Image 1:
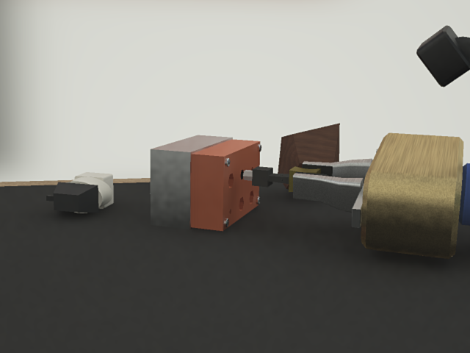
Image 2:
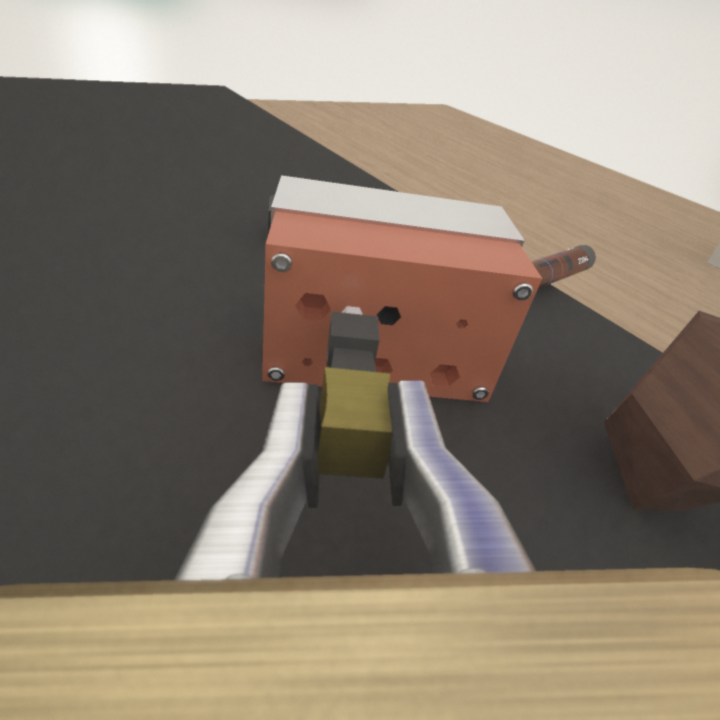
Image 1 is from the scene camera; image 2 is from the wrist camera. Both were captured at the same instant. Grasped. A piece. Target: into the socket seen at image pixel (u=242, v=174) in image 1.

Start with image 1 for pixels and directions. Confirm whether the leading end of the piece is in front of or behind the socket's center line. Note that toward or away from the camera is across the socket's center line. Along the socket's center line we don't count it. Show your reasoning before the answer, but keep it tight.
Image 1: tip at x=244, y=174, socket at x=242, y=174
Image 2: tip at x=351, y=315, socket at x=388, y=315
Let g be the gap along the axis, d the offset away from image 1's camera, and s the offset downward in image 1
s ≈ 0.1 mm
In image 1 it looks 2.1 mm out along the axis: 0.95 g + 0.31 d = 2.1
In image 2 it looks -12.8 mm across the axis (right is positive): 0.88 d - 0.47 s = -12.8
Solving: g = 6.9 mm, d = -14.5 mm
So: In front
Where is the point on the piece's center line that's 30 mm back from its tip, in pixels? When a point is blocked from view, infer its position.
x=280, y=178
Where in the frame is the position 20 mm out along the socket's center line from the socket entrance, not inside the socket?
x=264, y=176
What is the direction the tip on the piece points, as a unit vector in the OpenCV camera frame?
[-0.94, -0.09, 0.33]
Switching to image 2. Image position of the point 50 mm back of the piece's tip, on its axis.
x=353, y=421
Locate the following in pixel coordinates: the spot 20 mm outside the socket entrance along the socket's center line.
x=393, y=349
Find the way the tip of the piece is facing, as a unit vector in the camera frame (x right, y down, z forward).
[-0.02, -0.63, 0.78]
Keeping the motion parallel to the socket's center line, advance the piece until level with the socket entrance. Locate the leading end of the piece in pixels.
x=351, y=304
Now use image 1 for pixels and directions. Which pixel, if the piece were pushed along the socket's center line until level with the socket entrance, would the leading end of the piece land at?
x=236, y=174
